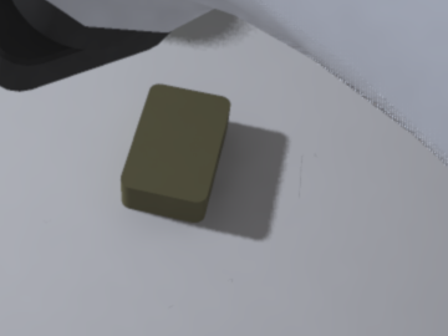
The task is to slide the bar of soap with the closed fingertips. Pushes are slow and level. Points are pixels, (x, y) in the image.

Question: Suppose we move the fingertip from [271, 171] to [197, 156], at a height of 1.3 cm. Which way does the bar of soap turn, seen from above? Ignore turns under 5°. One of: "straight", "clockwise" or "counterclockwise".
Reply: straight
